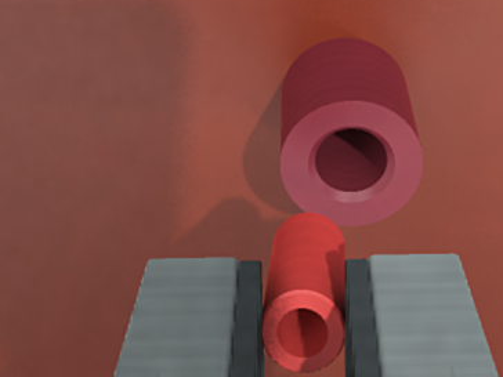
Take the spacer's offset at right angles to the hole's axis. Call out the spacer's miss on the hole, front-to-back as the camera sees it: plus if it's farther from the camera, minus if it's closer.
+1 mm
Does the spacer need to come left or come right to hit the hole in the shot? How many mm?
Right, 5 mm
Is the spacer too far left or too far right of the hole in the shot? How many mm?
Left, 5 mm
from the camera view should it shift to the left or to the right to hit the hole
to the right
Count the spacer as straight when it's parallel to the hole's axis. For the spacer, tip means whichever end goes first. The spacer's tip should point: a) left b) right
a
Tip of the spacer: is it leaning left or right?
Right.
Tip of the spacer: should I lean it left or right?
Left.
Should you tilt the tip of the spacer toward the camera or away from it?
toward
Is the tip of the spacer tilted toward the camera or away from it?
away
